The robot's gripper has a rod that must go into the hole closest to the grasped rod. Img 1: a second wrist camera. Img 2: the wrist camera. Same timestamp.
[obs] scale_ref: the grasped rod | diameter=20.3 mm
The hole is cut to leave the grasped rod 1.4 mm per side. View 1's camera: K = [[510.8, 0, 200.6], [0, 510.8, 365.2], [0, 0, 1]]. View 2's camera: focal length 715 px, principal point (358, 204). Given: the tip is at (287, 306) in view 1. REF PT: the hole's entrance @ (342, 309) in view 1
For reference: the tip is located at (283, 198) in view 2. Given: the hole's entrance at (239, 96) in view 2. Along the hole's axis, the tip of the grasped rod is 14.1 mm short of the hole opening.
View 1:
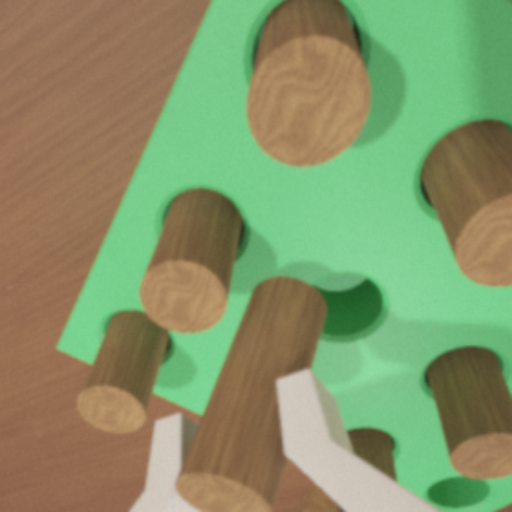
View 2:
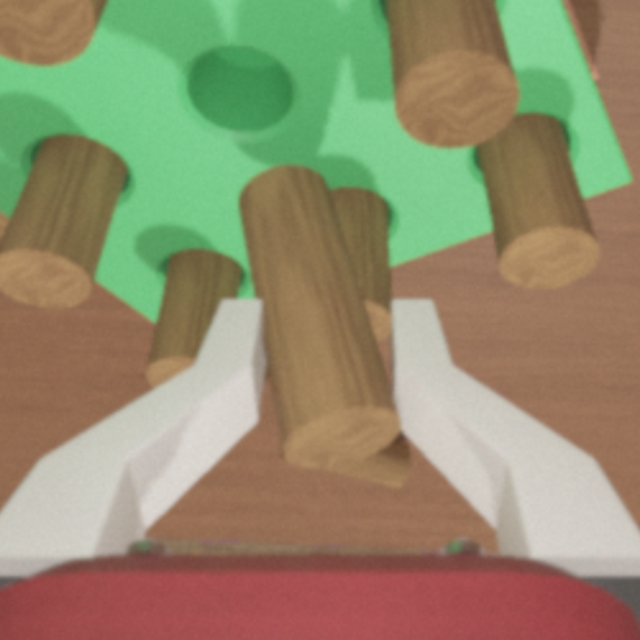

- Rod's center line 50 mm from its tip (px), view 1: (233, 469)
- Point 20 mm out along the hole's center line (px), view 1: (347, 354)
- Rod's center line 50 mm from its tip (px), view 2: (333, 400)
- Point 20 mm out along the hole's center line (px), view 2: (229, 160)
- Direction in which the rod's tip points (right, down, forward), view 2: [-0.24, -0.71, 0.67]
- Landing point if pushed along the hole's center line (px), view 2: (287, 155)
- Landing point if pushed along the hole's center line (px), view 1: (288, 276)

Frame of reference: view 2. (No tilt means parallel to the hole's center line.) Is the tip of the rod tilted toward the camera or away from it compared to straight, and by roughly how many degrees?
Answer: Away from the camera, 3°

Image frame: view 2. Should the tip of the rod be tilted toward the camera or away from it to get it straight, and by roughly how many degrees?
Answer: Toward the camera, 3°

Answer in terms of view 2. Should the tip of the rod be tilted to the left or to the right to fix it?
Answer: The tip should be tilted to the right.

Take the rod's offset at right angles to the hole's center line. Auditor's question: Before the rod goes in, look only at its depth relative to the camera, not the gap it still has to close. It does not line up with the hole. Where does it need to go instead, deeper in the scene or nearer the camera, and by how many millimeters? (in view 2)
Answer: Nearer the camera, 15 mm

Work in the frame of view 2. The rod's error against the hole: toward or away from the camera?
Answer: Away

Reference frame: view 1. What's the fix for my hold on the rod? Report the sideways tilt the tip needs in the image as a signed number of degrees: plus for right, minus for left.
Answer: -12°

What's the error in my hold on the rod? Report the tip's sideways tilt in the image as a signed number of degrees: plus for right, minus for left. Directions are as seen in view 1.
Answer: 12°
